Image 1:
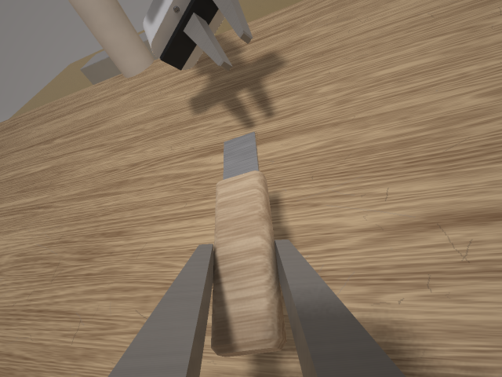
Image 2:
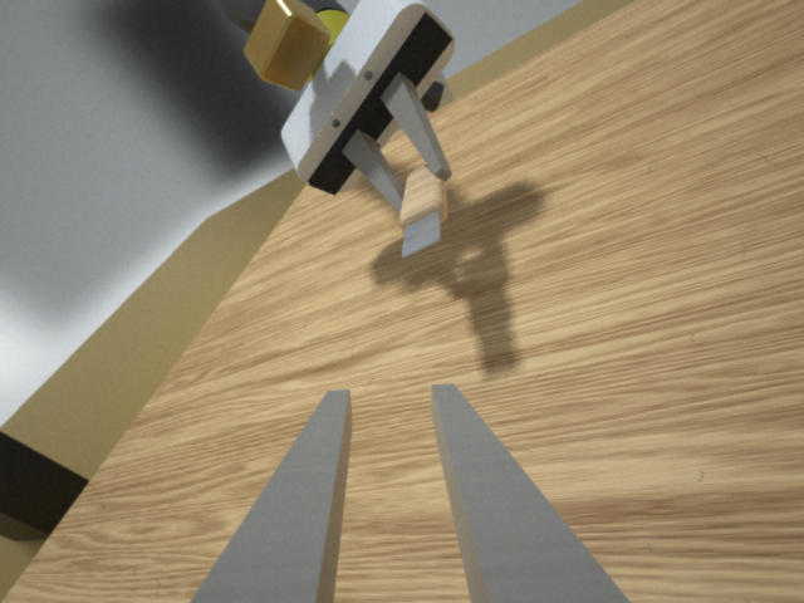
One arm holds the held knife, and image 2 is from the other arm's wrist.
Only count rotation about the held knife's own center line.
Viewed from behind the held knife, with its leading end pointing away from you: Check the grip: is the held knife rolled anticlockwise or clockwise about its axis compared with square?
Anticlockwise
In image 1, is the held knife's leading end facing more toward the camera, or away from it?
Away
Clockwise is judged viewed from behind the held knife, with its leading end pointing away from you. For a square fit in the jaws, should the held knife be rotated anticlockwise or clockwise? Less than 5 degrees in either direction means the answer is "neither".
Clockwise
